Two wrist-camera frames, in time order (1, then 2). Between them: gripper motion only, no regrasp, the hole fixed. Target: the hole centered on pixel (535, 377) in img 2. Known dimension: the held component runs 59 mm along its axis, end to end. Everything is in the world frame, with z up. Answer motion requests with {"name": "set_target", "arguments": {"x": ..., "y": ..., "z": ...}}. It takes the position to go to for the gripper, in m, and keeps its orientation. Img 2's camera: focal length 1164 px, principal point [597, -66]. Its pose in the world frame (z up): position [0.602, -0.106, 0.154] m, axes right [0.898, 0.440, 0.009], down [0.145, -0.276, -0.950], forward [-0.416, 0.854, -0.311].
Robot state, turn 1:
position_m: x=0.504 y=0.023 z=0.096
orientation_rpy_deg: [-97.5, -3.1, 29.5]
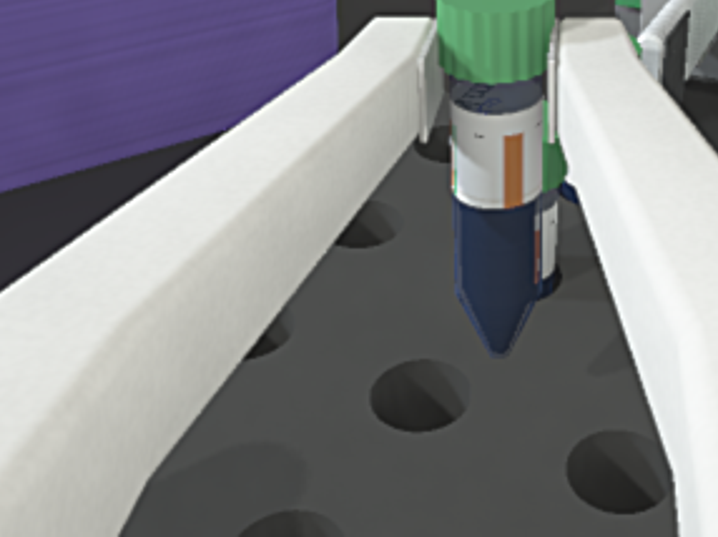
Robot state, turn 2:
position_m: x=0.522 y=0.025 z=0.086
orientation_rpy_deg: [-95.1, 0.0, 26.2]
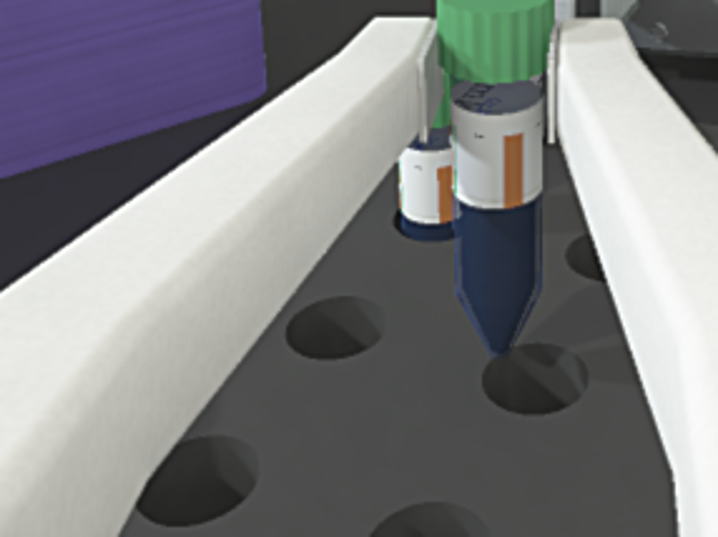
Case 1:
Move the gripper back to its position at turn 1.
{"name": "set_target", "arguments": {"x": 0.504, "y": 0.023, "z": 0.096}}

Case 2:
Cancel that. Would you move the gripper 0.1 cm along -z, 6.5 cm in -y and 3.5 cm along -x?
{"name": "set_target", "arguments": {"x": 0.487, "y": -0.040, "z": 0.085}}

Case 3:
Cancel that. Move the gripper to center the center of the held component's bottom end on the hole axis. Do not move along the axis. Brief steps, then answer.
Now at x=0.522 y=0.025 z=0.086
Move by x=0.006 y=0.000 z=0.000
x: 0.522 + 0.006 = 0.528
y: 0.025 + 0.000 = 0.025
z: 0.086 + 0.000 = 0.086
Answer: {"name": "set_target", "arguments": {"x": 0.528, "y": 0.025, "z": 0.086}}
